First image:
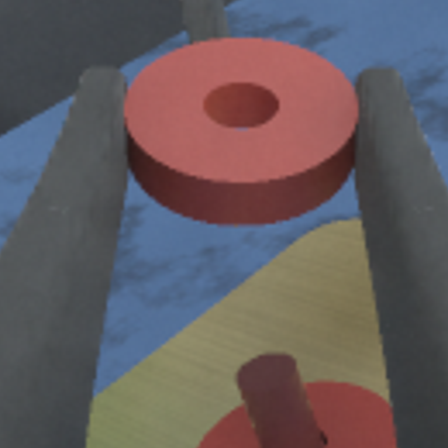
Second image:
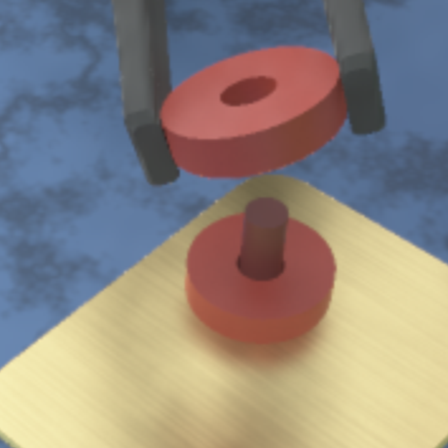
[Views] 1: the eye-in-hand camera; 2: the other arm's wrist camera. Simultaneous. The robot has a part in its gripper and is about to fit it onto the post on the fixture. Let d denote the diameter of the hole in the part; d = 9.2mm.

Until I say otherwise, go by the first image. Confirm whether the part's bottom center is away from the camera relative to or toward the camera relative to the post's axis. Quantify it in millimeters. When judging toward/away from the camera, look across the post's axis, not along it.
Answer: away, 8.7 mm

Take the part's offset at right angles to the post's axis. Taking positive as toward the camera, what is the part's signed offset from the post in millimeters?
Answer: -8.7 mm

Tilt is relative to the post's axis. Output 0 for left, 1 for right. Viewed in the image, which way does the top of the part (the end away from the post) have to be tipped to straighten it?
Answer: 0

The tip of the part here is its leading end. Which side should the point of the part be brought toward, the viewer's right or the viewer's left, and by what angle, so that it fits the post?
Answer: The viewer's right, 13°

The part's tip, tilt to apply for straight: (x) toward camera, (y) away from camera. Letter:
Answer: x

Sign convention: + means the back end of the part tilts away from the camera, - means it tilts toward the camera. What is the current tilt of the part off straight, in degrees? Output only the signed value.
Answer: -16

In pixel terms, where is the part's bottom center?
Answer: [241, 150]

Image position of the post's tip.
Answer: [265, 371]

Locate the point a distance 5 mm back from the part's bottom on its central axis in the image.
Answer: [241, 119]

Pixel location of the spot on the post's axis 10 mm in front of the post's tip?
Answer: [244, 310]

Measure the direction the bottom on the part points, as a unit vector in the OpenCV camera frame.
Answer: [0.00, 0.87, 0.48]

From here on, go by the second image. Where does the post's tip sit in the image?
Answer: [266, 212]

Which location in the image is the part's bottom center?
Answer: [258, 131]

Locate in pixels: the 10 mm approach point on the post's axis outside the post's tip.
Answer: [271, 170]

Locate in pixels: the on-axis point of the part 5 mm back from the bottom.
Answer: [251, 103]

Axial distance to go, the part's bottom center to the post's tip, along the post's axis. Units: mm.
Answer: 27.1 mm

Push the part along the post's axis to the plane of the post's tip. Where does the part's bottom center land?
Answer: [246, 250]

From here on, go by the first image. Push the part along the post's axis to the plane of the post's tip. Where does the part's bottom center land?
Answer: [297, 322]

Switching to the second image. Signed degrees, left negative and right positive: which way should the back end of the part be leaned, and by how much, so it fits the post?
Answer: +18°

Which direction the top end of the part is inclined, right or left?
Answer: It is inclined to the left.
